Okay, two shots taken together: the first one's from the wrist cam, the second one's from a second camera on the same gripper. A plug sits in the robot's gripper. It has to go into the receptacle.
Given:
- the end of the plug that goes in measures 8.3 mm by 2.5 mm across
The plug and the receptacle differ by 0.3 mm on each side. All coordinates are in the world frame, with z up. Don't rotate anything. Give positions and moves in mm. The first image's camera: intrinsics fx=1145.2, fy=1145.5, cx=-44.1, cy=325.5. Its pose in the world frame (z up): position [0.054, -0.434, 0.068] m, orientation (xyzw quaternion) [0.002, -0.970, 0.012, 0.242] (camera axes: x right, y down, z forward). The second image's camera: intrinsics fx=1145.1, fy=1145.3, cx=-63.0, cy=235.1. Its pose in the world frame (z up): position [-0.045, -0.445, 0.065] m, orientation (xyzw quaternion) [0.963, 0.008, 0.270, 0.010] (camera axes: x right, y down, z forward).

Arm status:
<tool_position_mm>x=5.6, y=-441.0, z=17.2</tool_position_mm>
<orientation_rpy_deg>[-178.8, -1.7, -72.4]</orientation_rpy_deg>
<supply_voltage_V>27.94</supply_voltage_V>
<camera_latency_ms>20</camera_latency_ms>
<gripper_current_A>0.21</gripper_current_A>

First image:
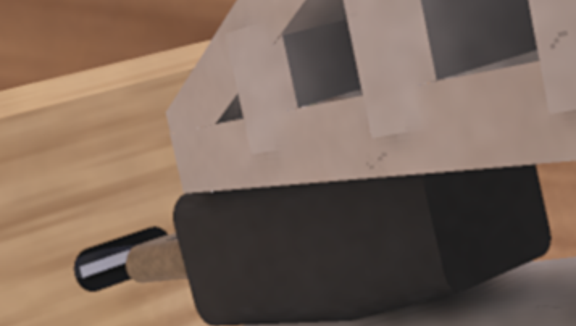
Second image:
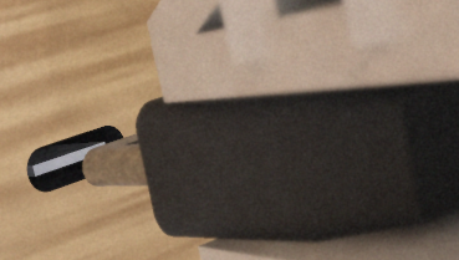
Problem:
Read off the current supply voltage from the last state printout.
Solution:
27.94 V

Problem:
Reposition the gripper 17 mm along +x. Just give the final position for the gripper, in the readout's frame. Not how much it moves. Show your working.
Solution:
Now at x=5.6, y=-441.0, z=17.2
Move by x=17.0, y=0.0, z=0.0
x: 5.6 + 17.0 = 22.6
y: -441.0 + 0.0 = -441.0
z: 17.2 + 0.0 = 17.2
Final answer: x=22.6, y=-441.0, z=17.2
